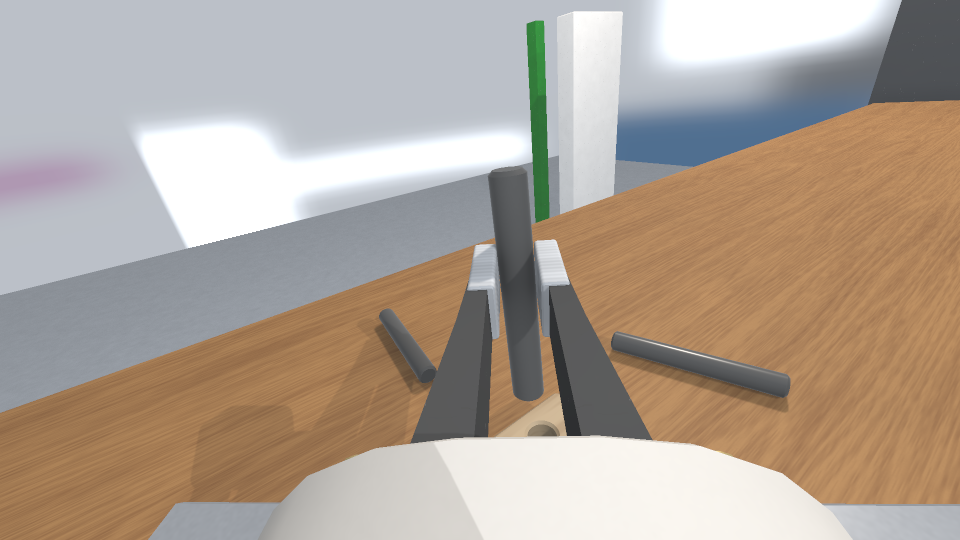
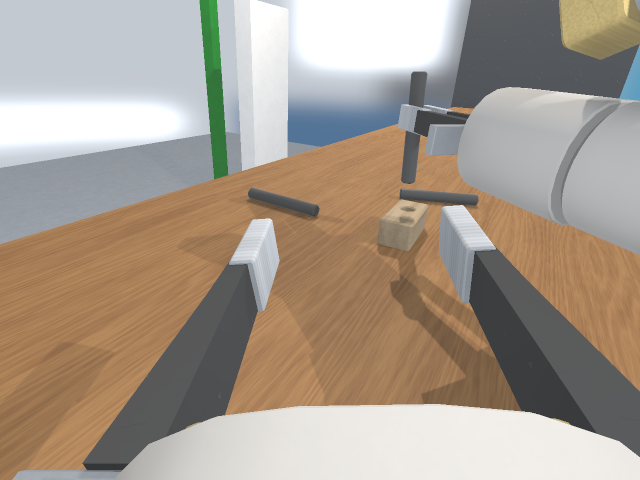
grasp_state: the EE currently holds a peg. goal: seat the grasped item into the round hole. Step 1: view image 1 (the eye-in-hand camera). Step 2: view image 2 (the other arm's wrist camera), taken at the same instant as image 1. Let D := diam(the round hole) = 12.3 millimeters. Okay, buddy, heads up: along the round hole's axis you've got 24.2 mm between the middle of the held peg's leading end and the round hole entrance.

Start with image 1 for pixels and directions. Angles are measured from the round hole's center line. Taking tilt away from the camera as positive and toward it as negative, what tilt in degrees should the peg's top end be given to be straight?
-3°
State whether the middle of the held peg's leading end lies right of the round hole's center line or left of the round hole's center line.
left
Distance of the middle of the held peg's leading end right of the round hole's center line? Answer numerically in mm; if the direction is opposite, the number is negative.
-4.4
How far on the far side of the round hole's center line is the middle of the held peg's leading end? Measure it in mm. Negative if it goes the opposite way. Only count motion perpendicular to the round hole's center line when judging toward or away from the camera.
-0.6
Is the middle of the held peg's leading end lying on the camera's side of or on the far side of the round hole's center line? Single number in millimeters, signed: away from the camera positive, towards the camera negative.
-0.6
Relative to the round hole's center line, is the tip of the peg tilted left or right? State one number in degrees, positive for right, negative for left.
1
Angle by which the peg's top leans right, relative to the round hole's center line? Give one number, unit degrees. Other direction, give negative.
-1
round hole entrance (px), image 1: x=542, y=434
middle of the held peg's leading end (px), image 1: x=528, y=392
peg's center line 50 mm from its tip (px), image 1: x=517, y=275
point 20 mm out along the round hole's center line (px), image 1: x=540, y=399
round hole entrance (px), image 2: x=407, y=208
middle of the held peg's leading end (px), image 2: x=407, y=182
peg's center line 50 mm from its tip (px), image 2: x=414, y=120
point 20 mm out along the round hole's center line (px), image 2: x=411, y=186
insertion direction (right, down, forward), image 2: [-0.05, 0.90, 0.43]
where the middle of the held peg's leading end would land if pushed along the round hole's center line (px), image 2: x=403, y=209
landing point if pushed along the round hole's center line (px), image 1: x=531, y=436
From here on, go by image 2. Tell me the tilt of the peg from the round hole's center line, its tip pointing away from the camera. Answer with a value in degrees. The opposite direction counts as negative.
-2
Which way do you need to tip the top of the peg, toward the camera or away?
toward
